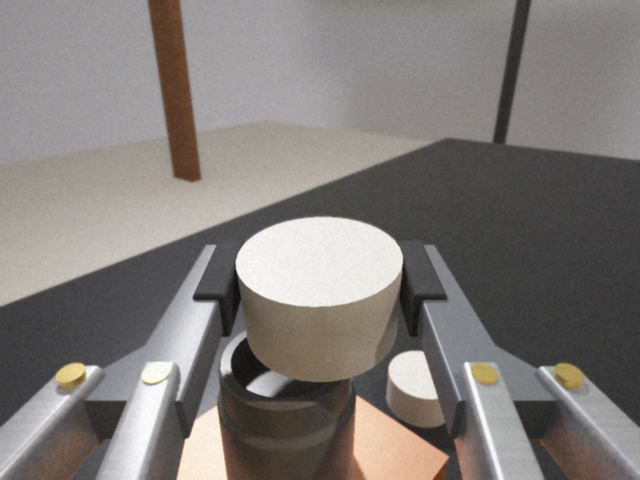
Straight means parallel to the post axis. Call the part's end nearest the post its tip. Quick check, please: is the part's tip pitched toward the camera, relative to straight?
No
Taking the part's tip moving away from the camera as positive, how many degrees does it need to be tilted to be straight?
-5°
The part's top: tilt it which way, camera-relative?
Away from the camera.
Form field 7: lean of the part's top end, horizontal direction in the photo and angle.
Left, 2°
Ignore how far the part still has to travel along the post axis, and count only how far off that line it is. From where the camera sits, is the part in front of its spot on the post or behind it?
behind
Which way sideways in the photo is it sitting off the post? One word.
right
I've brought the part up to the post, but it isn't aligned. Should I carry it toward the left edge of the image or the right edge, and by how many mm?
The left edge, 10.8 mm
